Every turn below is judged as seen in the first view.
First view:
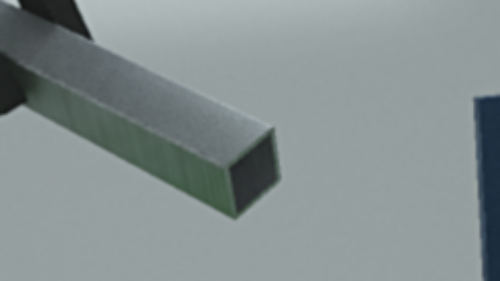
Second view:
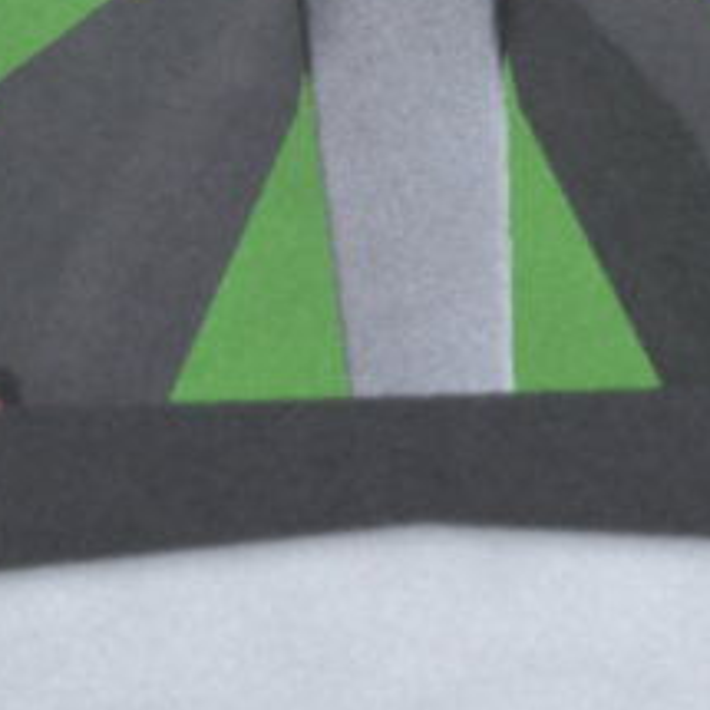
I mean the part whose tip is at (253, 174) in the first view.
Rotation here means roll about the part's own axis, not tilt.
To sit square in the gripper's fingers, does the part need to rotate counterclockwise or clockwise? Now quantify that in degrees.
2.5° clockwise
